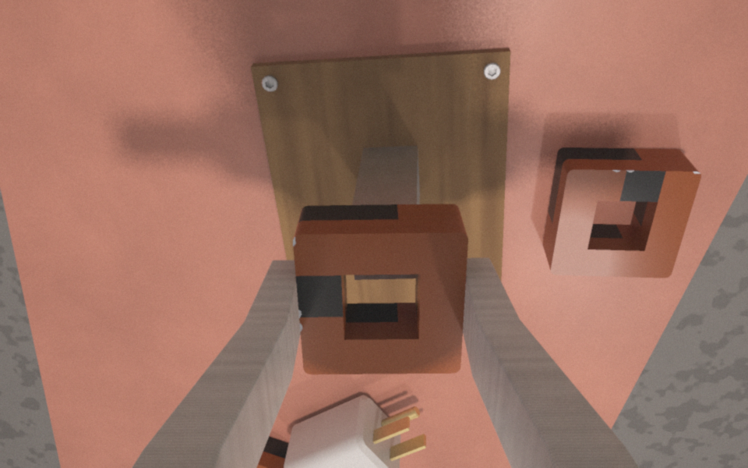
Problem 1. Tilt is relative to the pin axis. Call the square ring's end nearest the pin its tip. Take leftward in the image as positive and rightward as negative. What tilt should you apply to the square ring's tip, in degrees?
-3°
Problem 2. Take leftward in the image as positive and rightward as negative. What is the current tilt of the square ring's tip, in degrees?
3°
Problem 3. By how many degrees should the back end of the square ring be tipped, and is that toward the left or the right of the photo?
3°, toward the left.
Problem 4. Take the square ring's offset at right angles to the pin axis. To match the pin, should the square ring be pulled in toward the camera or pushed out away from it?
Pulled in
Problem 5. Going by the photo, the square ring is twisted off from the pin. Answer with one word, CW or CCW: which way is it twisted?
CW
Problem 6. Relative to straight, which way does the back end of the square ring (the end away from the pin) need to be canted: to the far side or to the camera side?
Far side
